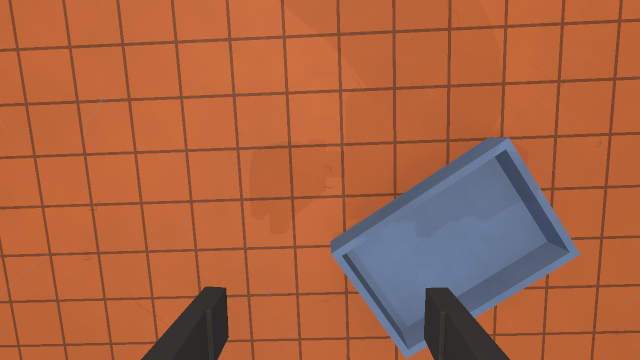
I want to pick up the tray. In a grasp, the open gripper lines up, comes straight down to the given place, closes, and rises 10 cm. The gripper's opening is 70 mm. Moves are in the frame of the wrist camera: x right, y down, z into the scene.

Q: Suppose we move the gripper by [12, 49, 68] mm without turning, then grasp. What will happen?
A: A finger hits the tray on the way in.
